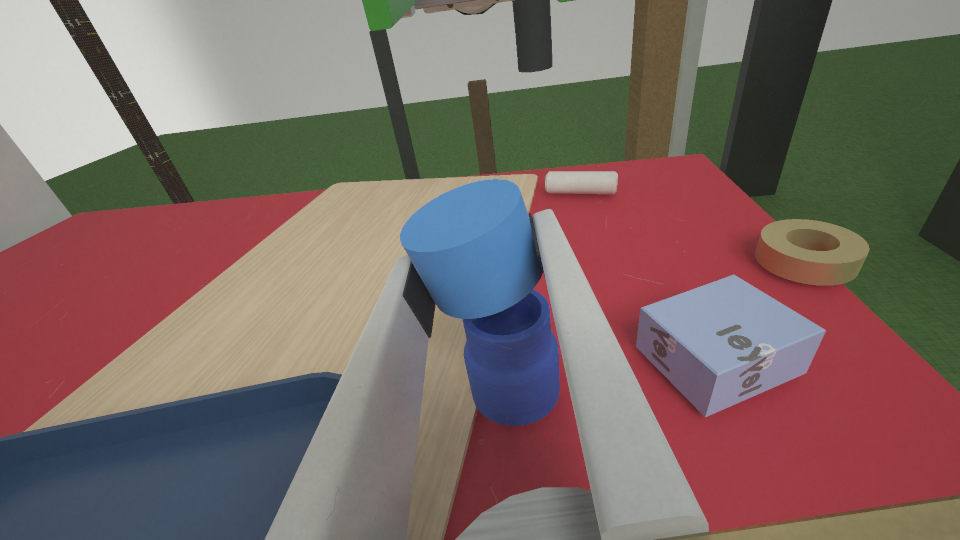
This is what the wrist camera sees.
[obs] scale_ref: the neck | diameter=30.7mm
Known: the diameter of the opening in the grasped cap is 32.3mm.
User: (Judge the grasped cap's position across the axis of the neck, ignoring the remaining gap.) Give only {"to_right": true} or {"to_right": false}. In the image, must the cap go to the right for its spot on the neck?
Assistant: {"to_right": true}
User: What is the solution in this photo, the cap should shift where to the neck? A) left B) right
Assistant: B
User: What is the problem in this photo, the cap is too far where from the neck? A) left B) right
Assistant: A
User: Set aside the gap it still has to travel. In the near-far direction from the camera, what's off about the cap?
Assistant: It's too near the camera.
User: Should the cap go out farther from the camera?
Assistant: Yes
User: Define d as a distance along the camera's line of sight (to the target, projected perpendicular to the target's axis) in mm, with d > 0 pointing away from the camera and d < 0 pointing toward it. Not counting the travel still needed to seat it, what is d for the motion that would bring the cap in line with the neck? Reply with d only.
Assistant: 5
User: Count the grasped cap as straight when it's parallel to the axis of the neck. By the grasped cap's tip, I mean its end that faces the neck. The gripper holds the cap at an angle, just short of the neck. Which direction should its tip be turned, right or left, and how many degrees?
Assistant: Left, 13 degrees
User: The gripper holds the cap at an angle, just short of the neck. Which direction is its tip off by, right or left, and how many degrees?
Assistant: Right, 13 degrees
